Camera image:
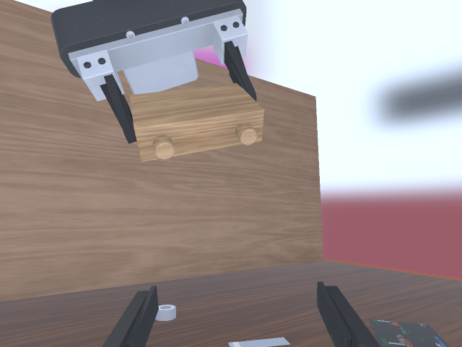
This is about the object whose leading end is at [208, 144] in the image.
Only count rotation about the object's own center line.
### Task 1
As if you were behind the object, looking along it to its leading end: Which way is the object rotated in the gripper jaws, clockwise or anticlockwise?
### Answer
anticlockwise

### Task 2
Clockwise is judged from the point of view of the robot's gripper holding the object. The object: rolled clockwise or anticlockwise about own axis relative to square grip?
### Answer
anticlockwise
